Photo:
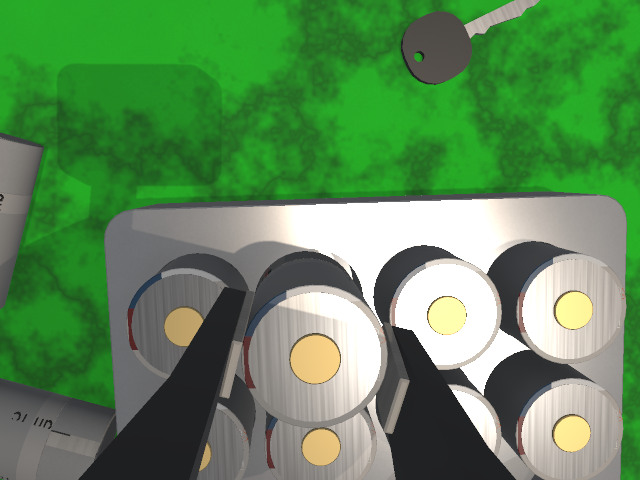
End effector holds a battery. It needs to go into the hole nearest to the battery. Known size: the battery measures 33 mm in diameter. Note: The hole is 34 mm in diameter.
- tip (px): [305, 301]
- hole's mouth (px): [312, 299]
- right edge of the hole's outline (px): [363, 299]
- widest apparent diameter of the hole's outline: 102 px
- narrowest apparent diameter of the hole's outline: 99 px
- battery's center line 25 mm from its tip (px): [308, 319]
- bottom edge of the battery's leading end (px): [305, 351]
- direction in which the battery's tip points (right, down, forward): [-0.06, -0.11, 0.99]
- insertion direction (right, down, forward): [-0.06, -0.11, 0.99]

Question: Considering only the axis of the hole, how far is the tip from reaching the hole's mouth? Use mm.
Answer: Can't tell exactly from nearly end-on: roughly 0 to 11 mm. A look from the side would help.
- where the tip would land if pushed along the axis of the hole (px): [305, 298]

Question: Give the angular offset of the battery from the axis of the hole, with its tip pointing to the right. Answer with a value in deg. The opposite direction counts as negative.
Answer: 0
